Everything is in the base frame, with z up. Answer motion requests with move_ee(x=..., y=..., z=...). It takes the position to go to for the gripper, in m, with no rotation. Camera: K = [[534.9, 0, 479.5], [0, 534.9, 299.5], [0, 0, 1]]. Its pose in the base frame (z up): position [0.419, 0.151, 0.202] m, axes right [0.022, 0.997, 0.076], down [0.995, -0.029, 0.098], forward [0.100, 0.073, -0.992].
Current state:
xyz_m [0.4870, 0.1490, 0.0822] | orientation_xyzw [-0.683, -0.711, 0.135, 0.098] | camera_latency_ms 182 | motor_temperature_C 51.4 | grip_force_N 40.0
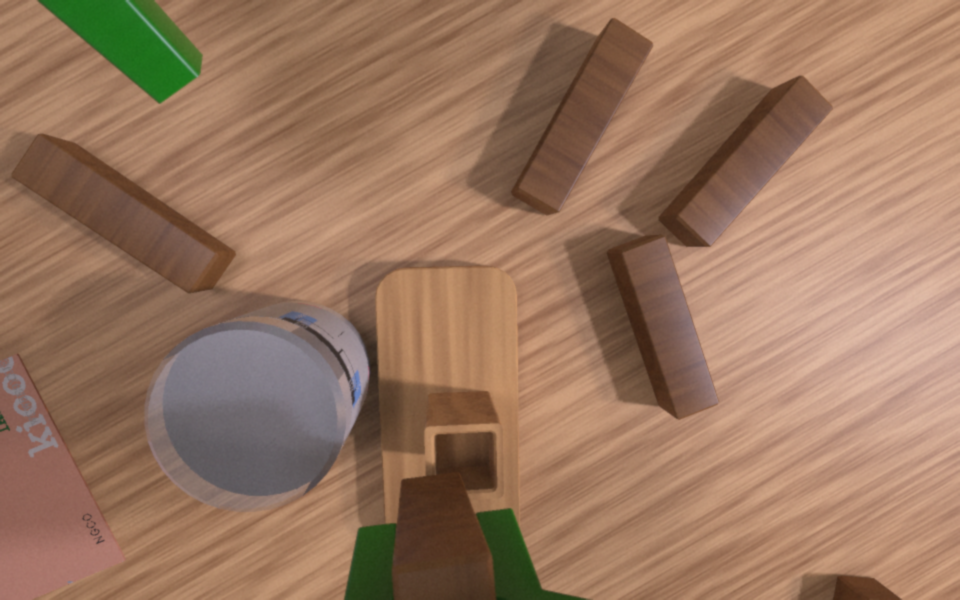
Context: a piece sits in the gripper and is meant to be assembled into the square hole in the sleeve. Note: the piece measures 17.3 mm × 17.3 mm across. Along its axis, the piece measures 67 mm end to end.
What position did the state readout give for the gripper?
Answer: [0.4870, 0.1490, 0.0822]
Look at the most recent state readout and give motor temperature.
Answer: 51.4 C
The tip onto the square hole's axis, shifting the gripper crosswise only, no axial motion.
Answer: move_ee(x=0.4763, y=0.1587, z=0.0822)
